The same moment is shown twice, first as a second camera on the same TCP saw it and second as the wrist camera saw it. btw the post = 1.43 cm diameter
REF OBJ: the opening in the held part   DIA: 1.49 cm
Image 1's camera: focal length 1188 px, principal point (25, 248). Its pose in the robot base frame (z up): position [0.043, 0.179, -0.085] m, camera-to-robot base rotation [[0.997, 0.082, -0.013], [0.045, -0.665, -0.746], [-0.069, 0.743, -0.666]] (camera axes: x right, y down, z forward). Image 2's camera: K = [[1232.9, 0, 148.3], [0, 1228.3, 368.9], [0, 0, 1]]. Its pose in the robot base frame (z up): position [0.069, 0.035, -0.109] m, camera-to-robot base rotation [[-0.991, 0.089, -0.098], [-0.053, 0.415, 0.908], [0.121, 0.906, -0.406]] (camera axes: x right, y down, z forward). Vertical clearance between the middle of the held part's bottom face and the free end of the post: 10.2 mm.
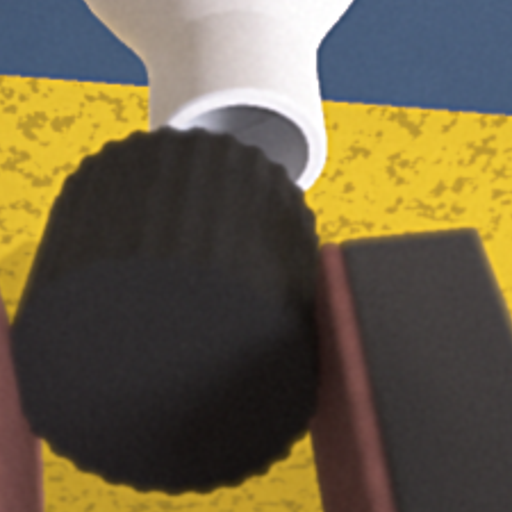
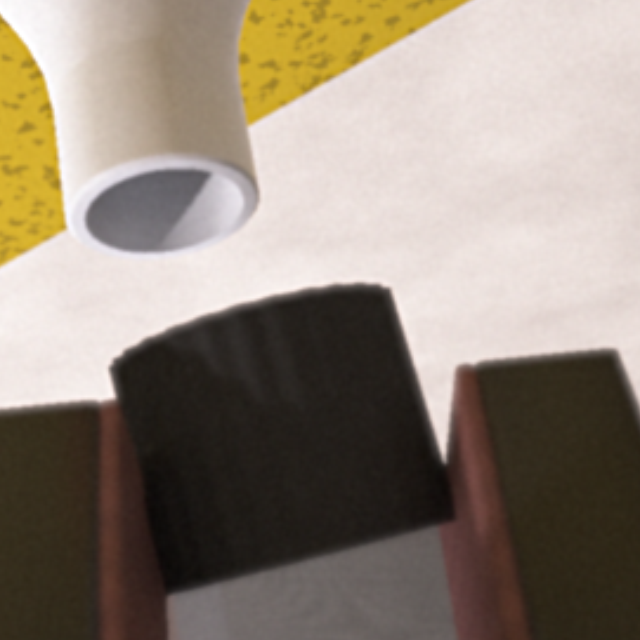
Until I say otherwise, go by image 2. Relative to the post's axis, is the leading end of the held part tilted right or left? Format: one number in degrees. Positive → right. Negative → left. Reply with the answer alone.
-6
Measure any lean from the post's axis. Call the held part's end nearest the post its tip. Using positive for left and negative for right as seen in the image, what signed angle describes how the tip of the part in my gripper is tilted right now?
6°
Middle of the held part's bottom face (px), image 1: (181, 244)
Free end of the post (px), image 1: (236, 158)
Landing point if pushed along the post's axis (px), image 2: (228, 209)
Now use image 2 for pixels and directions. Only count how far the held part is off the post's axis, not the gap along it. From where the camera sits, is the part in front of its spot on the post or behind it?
behind
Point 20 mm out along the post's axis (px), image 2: (201, 469)
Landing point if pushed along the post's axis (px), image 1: (179, 151)
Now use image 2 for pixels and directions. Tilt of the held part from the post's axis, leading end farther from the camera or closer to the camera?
Closer
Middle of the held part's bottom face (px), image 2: (249, 333)
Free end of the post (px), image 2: (163, 213)
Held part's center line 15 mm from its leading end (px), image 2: (307, 541)
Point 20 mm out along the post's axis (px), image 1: (250, 354)
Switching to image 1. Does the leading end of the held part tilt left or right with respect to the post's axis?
Right
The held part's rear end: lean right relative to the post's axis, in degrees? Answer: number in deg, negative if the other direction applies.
-6
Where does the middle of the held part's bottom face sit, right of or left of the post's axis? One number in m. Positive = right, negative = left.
-0.0046
